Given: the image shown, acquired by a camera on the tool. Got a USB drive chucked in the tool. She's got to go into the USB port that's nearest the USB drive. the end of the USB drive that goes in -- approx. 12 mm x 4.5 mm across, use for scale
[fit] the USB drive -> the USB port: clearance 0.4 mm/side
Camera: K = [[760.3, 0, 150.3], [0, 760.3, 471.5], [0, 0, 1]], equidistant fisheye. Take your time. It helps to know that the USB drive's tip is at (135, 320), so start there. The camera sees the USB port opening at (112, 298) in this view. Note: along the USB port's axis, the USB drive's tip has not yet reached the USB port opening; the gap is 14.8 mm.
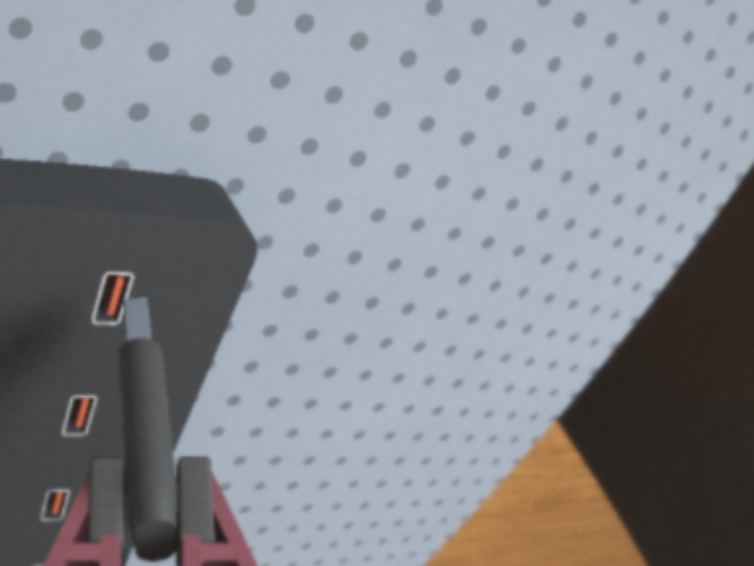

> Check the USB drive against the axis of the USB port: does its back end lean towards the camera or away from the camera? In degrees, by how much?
Away, 1°
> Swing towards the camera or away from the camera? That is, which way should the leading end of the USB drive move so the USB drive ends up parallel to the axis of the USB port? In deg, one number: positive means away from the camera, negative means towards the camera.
1
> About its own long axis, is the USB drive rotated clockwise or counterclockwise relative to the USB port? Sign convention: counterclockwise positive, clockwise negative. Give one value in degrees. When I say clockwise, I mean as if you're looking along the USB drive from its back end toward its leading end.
16
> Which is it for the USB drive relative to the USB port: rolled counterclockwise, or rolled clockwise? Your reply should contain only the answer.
Counterclockwise
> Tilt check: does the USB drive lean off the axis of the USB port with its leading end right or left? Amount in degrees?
Right, 10°
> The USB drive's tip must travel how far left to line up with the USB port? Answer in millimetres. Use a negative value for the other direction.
3.0
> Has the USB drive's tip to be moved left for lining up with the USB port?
Yes
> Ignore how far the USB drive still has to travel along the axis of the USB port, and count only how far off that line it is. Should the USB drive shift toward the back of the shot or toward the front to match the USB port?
Toward the back
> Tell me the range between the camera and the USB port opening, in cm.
16.0 cm
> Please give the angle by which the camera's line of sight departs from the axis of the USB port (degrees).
41°
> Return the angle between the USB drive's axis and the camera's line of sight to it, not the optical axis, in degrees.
45°
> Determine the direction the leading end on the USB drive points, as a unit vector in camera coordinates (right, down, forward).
[-0.07, -0.83, 0.55]
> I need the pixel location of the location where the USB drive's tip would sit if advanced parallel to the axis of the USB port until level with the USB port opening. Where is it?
(118, 273)
